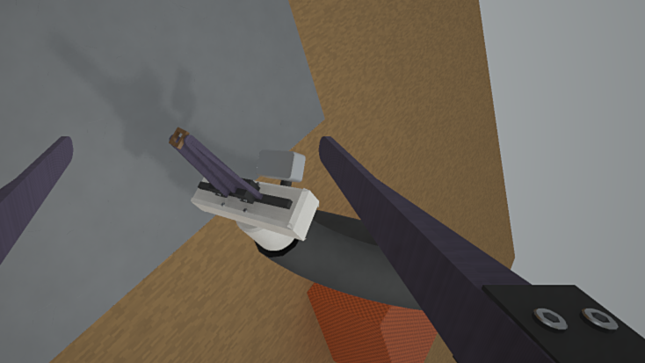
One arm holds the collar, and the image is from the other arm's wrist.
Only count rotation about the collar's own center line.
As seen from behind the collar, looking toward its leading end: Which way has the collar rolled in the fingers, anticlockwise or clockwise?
Anticlockwise
